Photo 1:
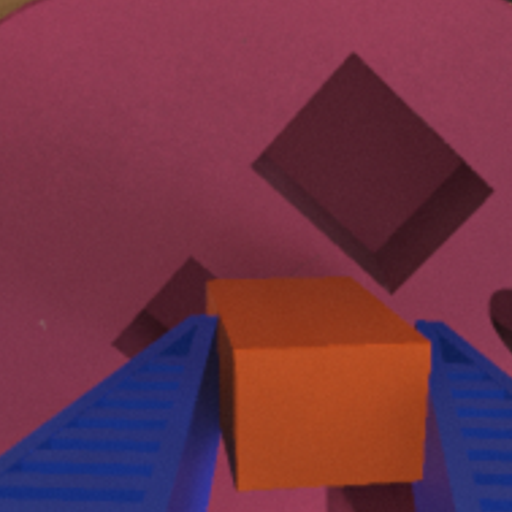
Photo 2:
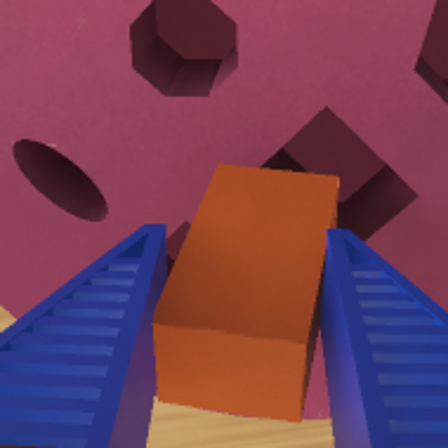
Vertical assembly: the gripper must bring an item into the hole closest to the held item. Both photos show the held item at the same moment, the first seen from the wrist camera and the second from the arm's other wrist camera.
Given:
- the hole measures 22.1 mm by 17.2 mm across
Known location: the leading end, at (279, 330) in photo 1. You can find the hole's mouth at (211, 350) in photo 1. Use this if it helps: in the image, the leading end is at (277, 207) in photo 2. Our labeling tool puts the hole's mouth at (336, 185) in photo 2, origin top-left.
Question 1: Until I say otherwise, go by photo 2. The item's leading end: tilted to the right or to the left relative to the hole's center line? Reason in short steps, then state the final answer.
Leading end at (277, 207)
30 mm back along its center line: (241, 327)
If it were straight, that would be at (266, 308)
The difference has a component of 25.1 px to the left
At about 7.42 px/mm, that's 25.1 / 7.42 = 3.4 mm
Its back end leans asin(3.4 / 30) = 7° that way, so its leading end points to the right
Answer: Right

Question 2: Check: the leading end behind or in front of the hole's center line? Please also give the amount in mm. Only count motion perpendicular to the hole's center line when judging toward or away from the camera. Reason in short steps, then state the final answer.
Photo 2: leading end at (277, 207), hole at (336, 185)
Photo 1: leading end at (279, 330), hole at (211, 350)
Let g be the gap along the axis, d the offset away from photo 2's camera, and s the offset to the right in photo 2
s ≈ -9.6 mm
In photo 2 it looks 3.3 mm out along the axis: 0.42 g + 0.9 d + 0.08 s = 3.3
In photo 1 it looks -3.7 mm out along the axis: 0.36 g - 0.92 d + 0.13 s = -3.7
Solving: g = 2.2 mm, d = 3.5 mm
Answer: Behind, 3.5 mm

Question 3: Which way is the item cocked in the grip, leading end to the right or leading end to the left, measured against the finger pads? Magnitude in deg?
Right, 10 deg

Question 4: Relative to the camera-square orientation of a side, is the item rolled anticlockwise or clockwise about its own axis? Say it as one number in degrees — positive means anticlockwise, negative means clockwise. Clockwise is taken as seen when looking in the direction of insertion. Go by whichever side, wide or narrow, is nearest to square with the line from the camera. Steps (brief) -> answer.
Across its leading end, its midline runs from (219, 201) to (336, 214)
Square to the camera, that would run from (220, 190) to (334, 224)
So it's rolled about 12° anticlockwise
Answer: 12

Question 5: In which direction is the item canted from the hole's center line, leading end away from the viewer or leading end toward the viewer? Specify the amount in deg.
Toward, 7 deg

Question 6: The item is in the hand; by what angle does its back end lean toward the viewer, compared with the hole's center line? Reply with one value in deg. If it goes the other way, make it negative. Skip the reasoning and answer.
-7

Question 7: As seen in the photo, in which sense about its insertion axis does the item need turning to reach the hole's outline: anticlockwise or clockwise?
clockwise

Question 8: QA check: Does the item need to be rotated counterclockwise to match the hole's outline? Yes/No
No
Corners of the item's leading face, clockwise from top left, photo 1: (206, 279), (350, 276), (348, 379), (209, 385)
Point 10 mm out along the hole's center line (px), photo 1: (208, 378)
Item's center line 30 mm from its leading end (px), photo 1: (317, 391)
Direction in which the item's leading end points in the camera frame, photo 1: [-0.16, -0.27, 0.95]
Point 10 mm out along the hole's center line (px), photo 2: (337, 212)
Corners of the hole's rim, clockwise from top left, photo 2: (251, 174), (326, 105), (419, 196), (344, 258)
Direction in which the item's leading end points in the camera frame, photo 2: [0.20, -0.62, 0.76]
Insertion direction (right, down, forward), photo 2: [0.09, -0.53, 0.85]
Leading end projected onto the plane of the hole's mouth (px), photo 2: (278, 202)
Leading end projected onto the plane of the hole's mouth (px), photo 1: (279, 325)
